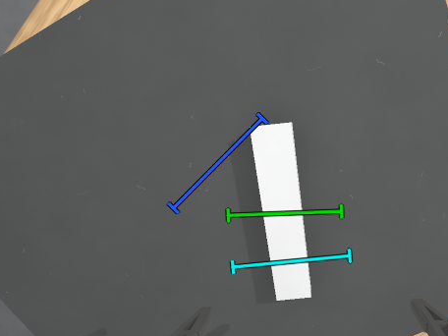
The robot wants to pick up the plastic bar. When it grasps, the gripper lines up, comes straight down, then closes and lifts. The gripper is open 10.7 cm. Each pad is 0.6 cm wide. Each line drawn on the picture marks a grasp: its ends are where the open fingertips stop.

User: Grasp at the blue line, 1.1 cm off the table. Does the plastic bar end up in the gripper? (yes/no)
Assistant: no
